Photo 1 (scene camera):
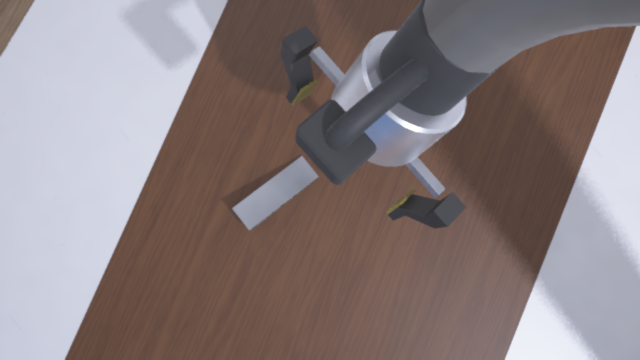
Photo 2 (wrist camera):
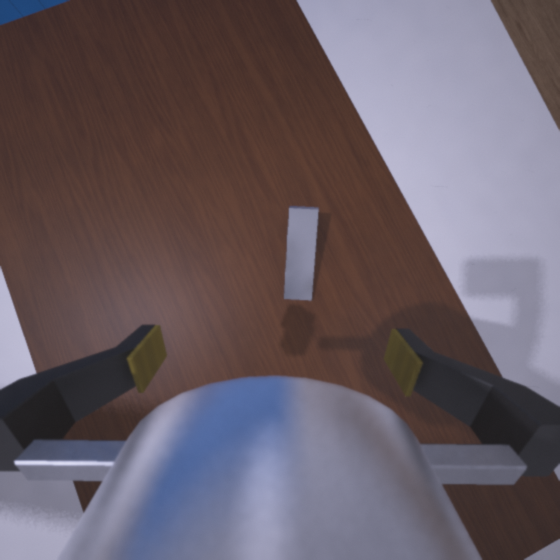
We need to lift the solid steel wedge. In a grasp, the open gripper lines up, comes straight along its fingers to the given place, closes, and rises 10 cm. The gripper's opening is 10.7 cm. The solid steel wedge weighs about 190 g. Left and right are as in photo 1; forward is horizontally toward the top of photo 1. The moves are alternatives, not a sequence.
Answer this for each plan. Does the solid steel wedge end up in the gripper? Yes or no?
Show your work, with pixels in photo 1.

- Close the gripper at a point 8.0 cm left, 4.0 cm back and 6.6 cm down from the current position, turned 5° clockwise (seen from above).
Open fingertips: (217, 157) and (287, 256)
Their height above the table: 2.8 cm
Way in: clear.
Between the pads: nothing. They close 0.7 cm short of it.
Answer: No

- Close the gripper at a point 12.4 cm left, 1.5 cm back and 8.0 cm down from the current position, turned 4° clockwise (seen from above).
Open fingertips: (171, 134) and (240, 228)
Their height above the table: 1.5 cm
Way in: a finger hits the solid steel wedge at (255, 225).
Answer: No

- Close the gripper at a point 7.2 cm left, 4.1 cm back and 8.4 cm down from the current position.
Open fingertips: (226, 164) and (301, 253)
Their height above the table: 1.1 cm
Way in: clear.
The fingers overlap it by 0.9 cm from their tips.
Width at the pads: 2.4 cm
Once gripped, the pads press on it head-on.
Weight: about 190 g
Center of mass: (268, 199)
The pads can hold that.
Answer: Yes

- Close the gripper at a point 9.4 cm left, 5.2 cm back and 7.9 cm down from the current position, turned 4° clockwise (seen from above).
Open fingertips: (203, 174) and (273, 269)
Their height above the table: 1.5 cm
Way in: clear.
The fingers overlap it by 1.0 cm from their tips.
Width at the pads: 2.4 cm
Once gripped, the pads press on it head-on.
Weight: about 190 g
Center of mass: (268, 199)
The pads can hold that.
Answer: Yes

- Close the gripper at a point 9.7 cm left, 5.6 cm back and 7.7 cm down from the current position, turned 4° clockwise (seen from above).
Open fingertips: (200, 178) and (270, 273)
Their height above the table: 1.7 cm
Way in: clear.
The fingers overlap it by 0.9 cm from their tips.
Width at the pads: 2.4 cm
Once gripped, the pads press on it head-on.
Weight: about 190 g
Center of mass: (268, 199)
The pads can hold that.
Answer: Yes

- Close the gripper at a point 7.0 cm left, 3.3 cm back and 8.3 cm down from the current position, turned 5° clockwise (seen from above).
Open fingertips: (232, 152) and (299, 248)
Their height above the table: 1.1 cm
Way in: clear.
The fingers overlap it by 0.7 cm from their tips.
Width at the pads: 2.5 cm
Once gripped, the pads press on it head-on.
Weight: about 190 g
Center of mass: (268, 199)
The pads can hold that.
Answer: Yes
